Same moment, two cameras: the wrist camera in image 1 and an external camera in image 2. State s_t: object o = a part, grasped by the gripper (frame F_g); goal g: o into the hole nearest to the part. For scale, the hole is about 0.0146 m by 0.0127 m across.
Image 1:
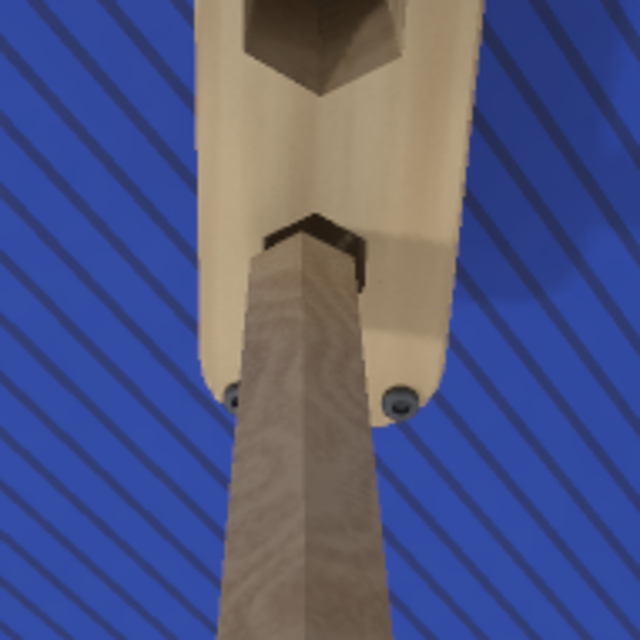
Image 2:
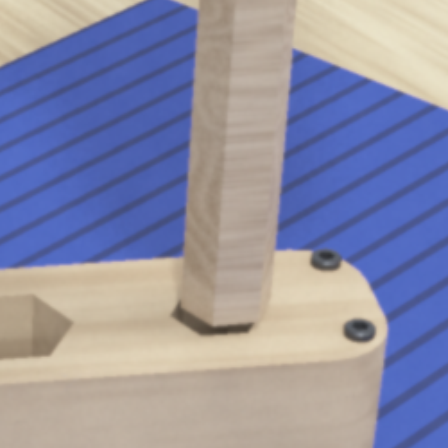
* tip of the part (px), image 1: (302, 283)
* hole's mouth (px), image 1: (314, 264)
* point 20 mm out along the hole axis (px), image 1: (314, 366)
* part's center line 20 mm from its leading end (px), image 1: (302, 390)
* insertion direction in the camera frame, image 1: [0.00, -0.40, 0.92]
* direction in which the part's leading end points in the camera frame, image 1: [-0.01, -0.40, 0.92]
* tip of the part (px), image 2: (225, 302)
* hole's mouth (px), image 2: (216, 312)
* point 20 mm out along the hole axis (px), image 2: (224, 199)
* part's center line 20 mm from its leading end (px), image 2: (234, 188)
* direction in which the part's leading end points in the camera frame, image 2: [0.01, 0.82, 0.58]
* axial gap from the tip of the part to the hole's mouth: 2.6 mm
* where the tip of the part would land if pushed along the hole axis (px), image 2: (224, 317)
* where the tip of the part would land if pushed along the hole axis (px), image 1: (302, 271)
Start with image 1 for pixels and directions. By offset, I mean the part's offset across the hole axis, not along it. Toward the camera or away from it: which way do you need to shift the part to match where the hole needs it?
Toward
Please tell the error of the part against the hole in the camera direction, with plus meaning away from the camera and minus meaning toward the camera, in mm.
+1.0 mm
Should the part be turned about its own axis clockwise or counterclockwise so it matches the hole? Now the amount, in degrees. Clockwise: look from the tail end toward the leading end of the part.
2° clockwise
